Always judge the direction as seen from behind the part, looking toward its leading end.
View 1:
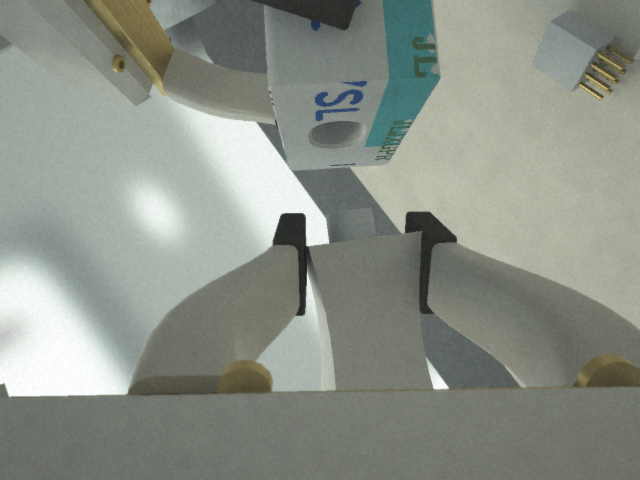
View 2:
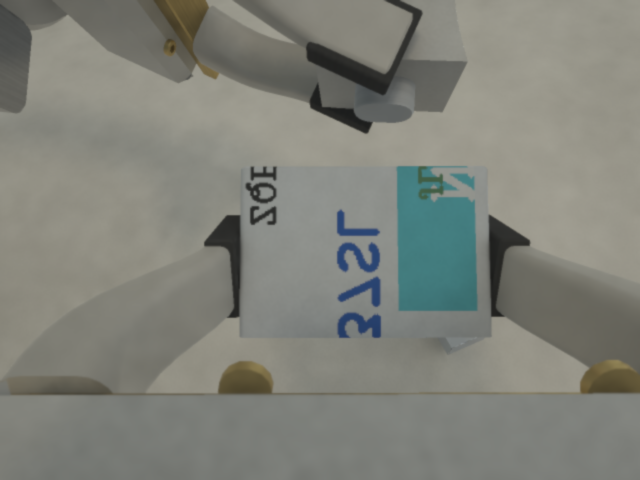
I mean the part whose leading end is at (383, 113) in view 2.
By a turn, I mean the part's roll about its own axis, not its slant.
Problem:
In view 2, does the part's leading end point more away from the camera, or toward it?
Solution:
toward

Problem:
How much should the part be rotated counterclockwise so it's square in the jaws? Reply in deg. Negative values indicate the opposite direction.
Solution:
6

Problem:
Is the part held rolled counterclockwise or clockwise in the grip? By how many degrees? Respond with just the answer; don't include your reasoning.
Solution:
clockwise, 6°
